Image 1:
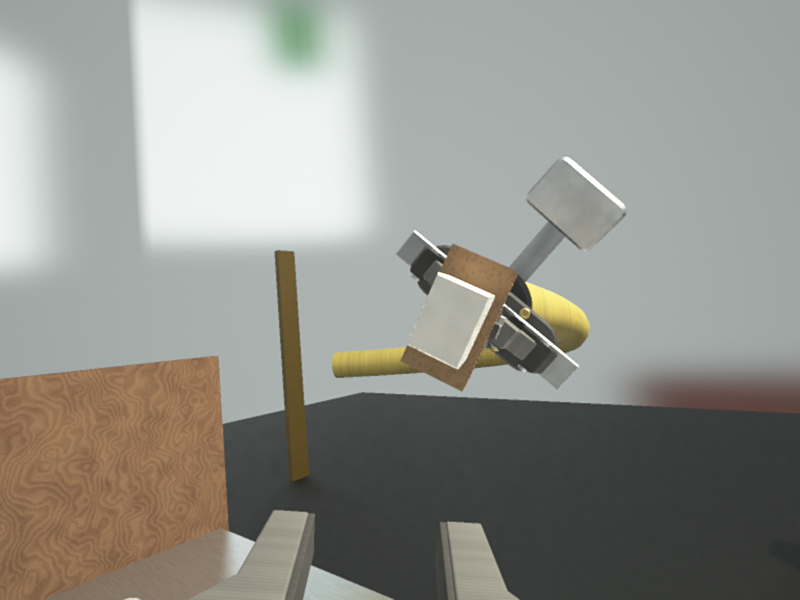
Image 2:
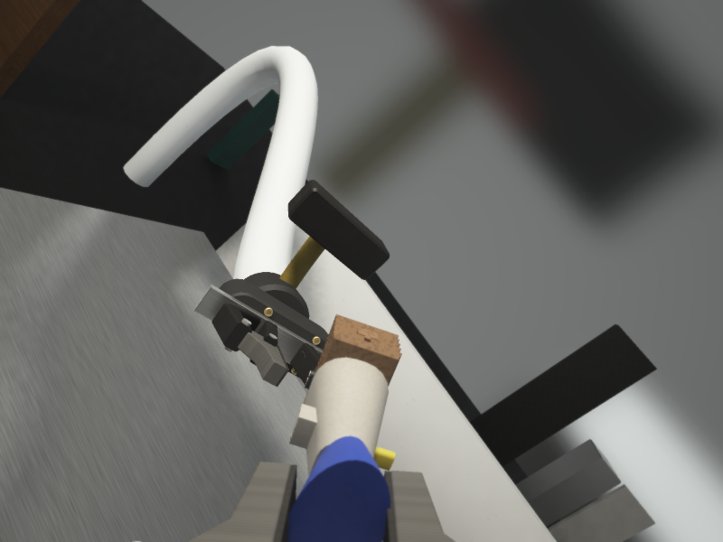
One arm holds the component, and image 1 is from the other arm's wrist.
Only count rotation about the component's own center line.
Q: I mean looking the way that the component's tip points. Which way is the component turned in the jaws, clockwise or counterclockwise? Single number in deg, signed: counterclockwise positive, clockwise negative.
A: -15.8

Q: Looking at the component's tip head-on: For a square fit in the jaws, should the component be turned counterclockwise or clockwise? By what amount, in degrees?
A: 15.8 degrees clockwise

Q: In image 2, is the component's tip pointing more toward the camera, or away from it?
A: Away
